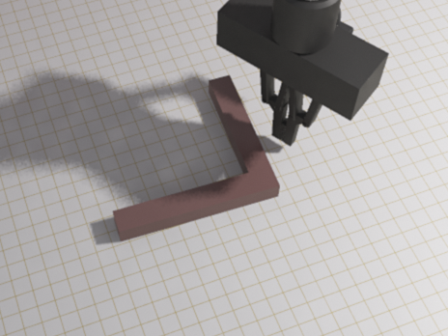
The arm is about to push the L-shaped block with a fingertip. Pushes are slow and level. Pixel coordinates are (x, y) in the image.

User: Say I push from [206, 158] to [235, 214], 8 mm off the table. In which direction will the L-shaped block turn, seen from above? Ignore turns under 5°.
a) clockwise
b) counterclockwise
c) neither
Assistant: c
